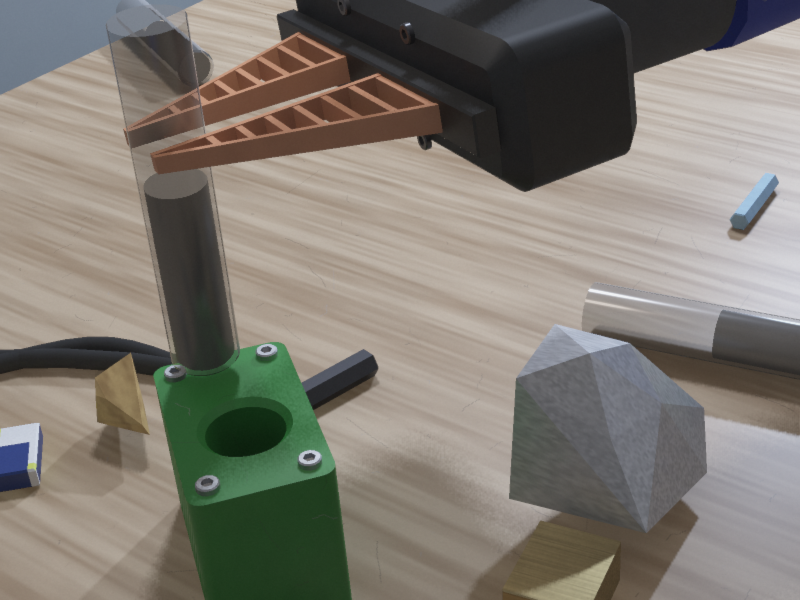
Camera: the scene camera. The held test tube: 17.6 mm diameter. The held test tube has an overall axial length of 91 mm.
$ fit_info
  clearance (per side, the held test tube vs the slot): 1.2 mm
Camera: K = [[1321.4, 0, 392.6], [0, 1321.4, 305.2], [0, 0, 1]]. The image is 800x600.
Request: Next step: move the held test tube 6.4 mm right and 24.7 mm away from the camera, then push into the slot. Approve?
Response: No. That move goes the wrong way. Tilt the held test tube's rear end 2.0° away from the camera, pivoting on its tip. Shift the held test tube 6.4 mm right and 24.7 mm towards the camera. Then slide it straight in.
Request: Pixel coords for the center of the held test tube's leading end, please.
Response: x=206, y=357
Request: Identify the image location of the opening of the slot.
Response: x=244, y=426
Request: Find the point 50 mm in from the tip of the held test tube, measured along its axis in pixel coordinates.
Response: x=176, y=186
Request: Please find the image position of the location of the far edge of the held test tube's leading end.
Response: x=203, y=339
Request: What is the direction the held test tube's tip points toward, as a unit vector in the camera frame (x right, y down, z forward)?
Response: [0.06, 0.82, 0.57]
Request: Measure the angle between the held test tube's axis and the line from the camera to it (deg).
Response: 54.0°
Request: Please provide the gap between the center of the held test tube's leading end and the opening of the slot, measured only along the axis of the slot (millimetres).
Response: 5.1 mm
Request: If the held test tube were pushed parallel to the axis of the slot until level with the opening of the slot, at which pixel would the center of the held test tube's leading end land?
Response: x=209, y=373
